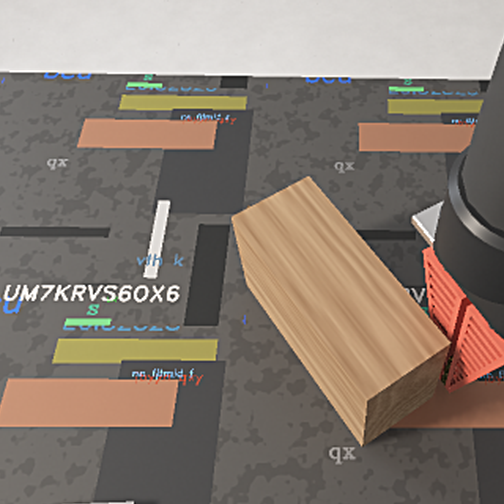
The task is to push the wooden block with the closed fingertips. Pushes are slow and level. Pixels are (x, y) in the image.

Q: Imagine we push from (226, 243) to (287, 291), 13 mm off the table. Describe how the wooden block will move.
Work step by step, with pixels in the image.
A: In the image, it goes mostly right.
The center of mass is at (335, 310). Projected to the push's height, it's at (335, 329).
The push's line passes through the center of mass.
Pushing right, through the center of mass, slides it with almost no turn.
Answer: It slides along with almost no turn.
